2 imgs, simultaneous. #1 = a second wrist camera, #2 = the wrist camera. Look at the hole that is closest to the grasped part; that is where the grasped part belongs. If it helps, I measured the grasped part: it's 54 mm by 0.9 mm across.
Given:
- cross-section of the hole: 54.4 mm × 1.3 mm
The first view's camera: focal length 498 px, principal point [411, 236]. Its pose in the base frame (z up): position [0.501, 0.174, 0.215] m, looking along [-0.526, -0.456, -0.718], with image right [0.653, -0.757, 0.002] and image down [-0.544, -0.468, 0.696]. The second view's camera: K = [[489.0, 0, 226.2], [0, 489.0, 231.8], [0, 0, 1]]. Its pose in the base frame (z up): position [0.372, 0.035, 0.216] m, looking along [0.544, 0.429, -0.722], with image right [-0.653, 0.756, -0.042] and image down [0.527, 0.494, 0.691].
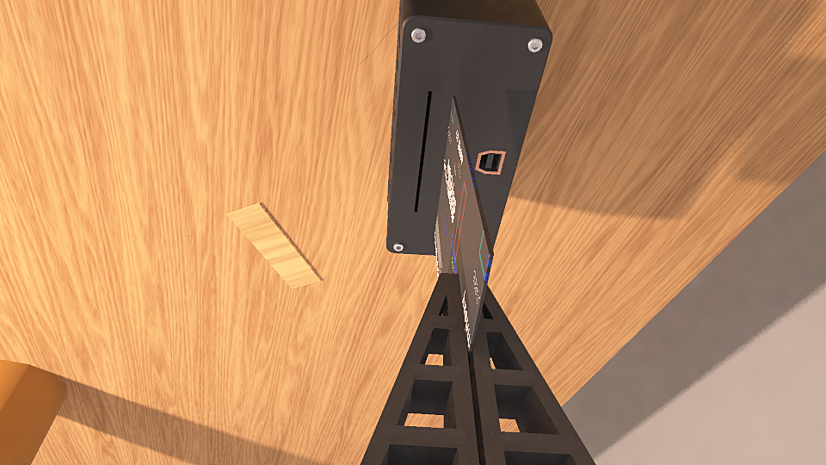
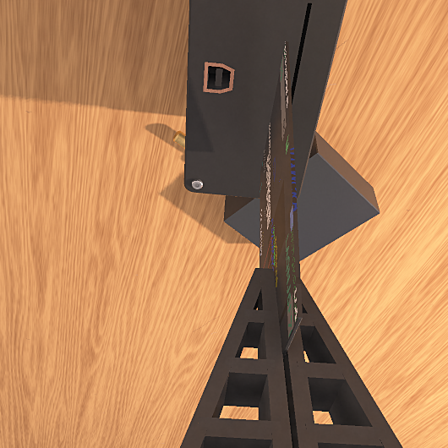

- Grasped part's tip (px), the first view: [444, 171]
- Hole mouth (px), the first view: [422, 157]
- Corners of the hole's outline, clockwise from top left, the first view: [428, 93], [432, 94], [417, 210], [414, 210]
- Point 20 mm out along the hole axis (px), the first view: [423, 191]
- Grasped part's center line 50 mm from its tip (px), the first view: [455, 256]
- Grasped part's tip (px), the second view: [272, 115]
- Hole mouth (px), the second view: [293, 86]
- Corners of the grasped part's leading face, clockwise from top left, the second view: [284, 45], [287, 45], [263, 169], [260, 169]
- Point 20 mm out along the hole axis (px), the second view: [297, 116]
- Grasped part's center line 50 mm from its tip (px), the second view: [274, 240]
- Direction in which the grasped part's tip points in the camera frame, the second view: [0.05, -0.81, 0.59]
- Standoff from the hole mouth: 13.6 mm
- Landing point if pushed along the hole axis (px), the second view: [271, 95]
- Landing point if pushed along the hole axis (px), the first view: [442, 149]
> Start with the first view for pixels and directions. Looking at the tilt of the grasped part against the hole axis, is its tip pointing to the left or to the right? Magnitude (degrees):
Left, 1 degree
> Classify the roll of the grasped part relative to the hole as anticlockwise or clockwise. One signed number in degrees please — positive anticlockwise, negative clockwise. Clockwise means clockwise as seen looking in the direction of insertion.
0
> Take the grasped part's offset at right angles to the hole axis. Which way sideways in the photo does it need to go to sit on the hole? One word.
left
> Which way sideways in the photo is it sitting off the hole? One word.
right
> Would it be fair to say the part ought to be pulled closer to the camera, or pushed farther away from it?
pushed
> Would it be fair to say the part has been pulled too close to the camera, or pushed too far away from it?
pulled
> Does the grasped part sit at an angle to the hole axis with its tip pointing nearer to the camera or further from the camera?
Further
